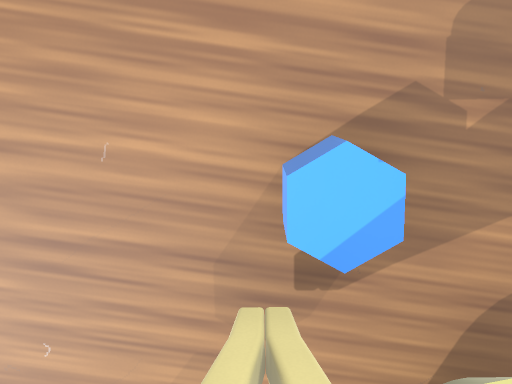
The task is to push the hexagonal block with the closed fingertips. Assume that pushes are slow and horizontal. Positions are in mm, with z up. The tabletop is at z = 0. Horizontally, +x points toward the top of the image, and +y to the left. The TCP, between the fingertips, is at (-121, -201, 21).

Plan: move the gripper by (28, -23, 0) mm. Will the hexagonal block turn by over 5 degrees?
Yes

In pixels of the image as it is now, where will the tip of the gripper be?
(341, 243)

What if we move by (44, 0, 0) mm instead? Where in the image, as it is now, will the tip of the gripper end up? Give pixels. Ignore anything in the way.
(265, 191)
